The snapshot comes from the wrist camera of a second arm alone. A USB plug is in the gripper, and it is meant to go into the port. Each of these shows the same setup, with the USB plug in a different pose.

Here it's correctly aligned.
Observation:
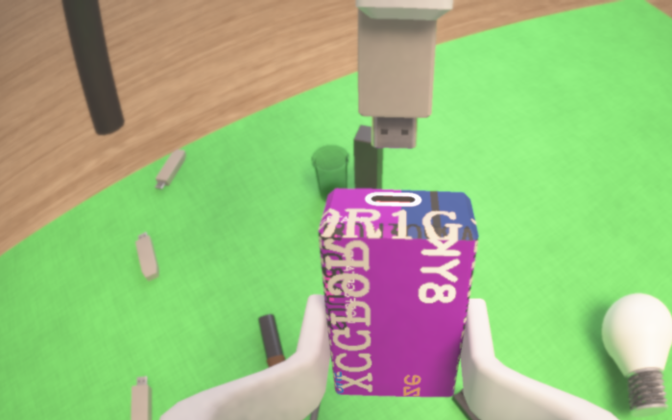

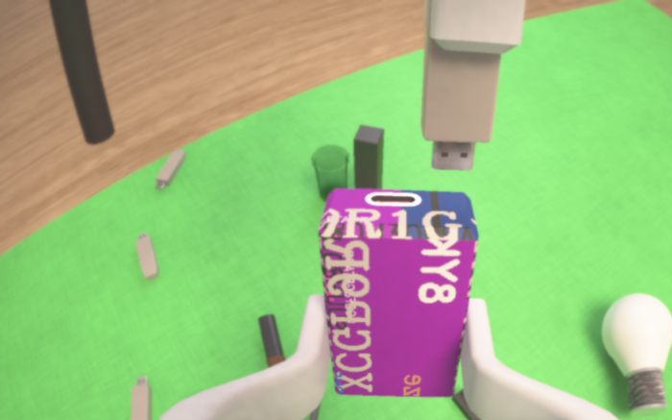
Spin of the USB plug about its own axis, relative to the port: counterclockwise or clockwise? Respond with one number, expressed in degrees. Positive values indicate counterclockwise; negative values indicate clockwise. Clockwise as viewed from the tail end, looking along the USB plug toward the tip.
3

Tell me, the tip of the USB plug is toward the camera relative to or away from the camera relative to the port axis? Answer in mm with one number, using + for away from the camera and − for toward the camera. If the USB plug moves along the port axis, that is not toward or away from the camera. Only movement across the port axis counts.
3

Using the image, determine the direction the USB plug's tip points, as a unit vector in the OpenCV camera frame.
[-0.03, 0.77, 0.64]

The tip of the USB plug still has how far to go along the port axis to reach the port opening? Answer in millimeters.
6 mm

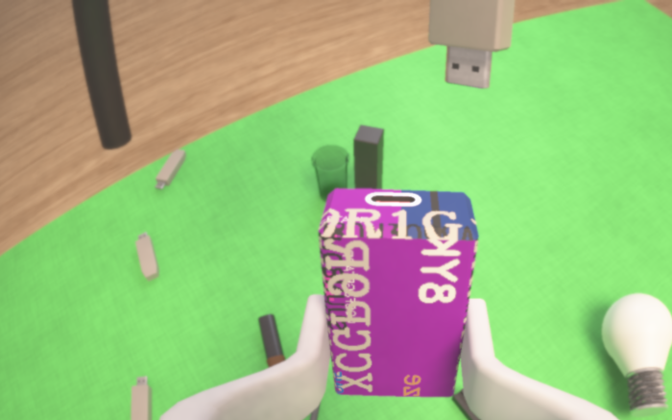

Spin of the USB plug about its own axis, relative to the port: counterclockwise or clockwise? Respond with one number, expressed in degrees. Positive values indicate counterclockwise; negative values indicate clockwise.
-28

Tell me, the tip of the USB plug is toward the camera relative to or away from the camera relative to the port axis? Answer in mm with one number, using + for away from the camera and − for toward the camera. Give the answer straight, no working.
1

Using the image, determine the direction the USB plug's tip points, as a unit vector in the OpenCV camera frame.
[-0.03, 0.81, 0.58]

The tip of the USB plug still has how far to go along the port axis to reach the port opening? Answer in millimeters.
24 mm

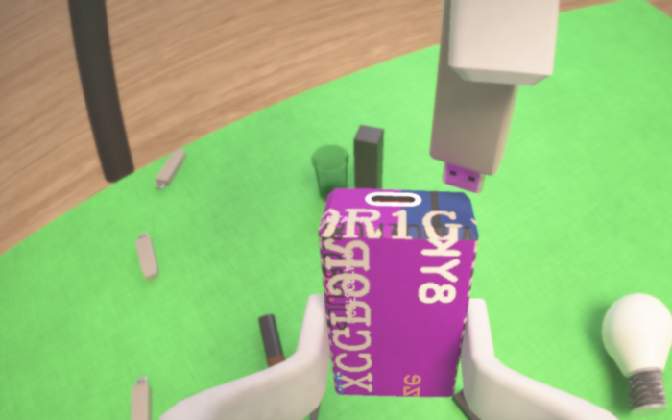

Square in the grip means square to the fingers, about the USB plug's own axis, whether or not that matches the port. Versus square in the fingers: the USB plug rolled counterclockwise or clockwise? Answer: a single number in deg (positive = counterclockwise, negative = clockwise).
-22

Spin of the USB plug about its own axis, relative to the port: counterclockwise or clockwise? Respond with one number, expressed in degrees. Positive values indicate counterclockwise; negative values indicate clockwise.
-22

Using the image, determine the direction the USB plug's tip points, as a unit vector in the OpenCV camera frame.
[-0.05, 0.63, 0.78]

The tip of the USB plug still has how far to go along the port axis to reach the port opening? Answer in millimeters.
4 mm

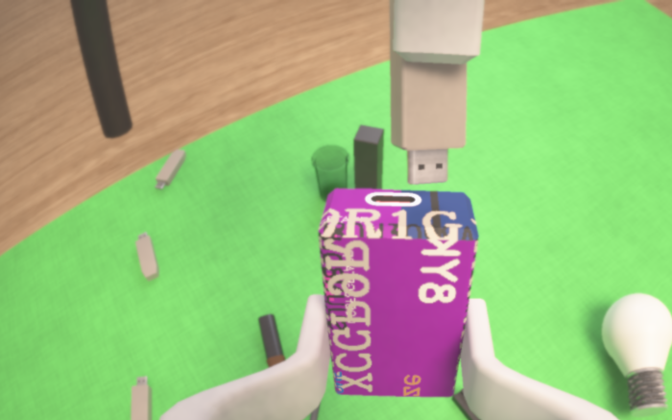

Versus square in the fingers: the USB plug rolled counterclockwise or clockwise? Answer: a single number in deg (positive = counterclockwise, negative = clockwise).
19

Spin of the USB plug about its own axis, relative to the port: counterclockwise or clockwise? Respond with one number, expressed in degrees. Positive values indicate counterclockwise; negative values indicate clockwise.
19

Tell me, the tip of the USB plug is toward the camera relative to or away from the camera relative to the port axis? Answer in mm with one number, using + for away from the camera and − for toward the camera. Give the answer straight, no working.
0

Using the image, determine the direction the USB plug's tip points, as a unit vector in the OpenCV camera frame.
[0.01, 0.90, 0.43]

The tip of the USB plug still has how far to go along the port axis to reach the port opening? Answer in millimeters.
4 mm

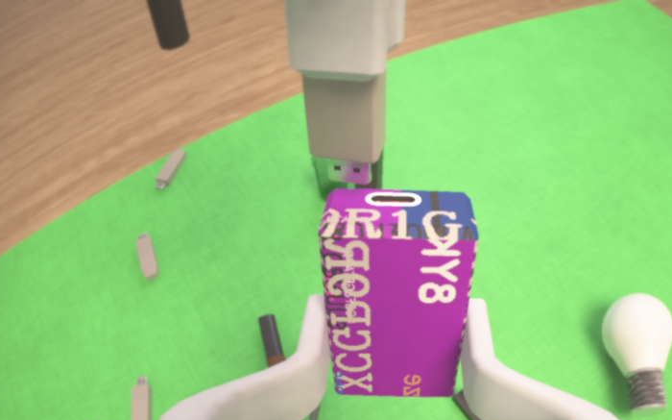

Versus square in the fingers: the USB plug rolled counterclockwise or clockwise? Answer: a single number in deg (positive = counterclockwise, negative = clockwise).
0

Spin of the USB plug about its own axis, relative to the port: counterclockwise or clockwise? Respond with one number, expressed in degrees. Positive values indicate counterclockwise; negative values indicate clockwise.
-10

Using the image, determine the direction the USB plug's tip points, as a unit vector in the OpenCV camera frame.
[-0.04, 0.64, 0.77]

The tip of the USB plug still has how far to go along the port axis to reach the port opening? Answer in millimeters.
4 mm

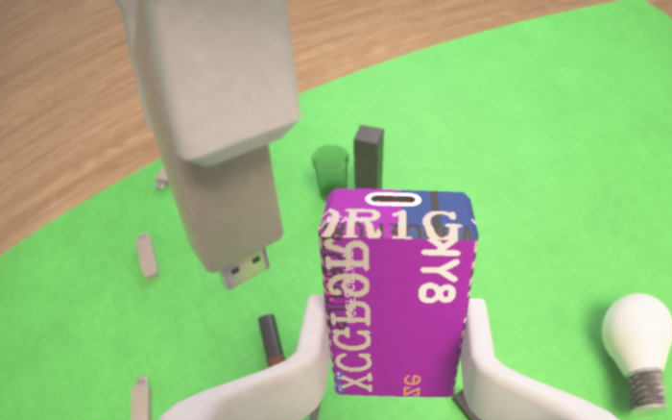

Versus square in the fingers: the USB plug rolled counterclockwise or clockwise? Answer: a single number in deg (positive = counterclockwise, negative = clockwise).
0

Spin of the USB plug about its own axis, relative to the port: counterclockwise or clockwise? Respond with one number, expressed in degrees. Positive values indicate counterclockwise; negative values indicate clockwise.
41

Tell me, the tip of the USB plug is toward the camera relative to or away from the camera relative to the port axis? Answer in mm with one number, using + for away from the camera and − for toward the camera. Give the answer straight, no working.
-21

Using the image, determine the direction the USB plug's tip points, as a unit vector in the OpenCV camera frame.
[-0.03, 0.68, 0.73]

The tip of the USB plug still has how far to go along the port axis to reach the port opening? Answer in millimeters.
1 mm
